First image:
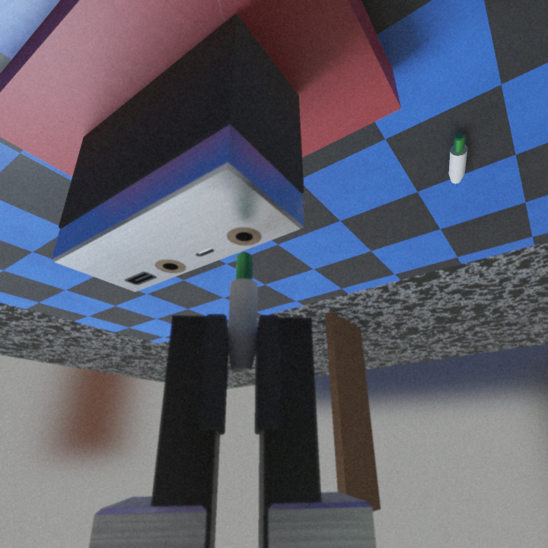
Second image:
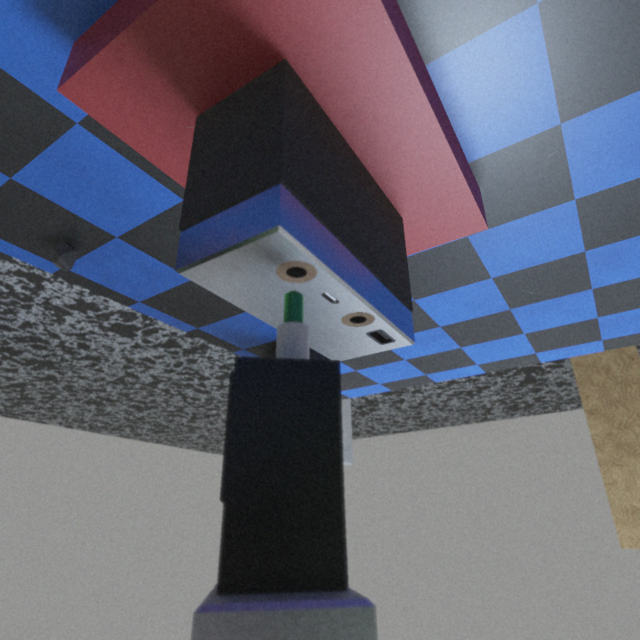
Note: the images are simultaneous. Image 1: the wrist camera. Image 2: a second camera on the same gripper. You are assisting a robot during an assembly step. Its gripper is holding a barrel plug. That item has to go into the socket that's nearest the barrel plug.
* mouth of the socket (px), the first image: (244, 236)
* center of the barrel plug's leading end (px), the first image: (244, 254)
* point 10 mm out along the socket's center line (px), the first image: (243, 262)
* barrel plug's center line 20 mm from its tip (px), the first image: (243, 310)
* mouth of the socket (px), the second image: (296, 272)
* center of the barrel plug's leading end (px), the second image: (293, 294)
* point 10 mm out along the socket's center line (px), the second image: (296, 302)
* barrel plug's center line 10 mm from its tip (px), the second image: (293, 325)
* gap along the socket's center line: 7 mm
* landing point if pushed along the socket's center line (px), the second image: (294, 271)
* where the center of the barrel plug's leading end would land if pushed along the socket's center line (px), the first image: (245, 235)
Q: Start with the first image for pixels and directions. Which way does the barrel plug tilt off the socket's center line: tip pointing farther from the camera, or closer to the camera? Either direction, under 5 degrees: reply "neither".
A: neither
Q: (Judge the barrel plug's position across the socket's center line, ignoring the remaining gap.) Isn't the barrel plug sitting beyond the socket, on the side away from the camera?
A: No
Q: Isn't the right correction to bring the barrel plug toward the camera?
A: No
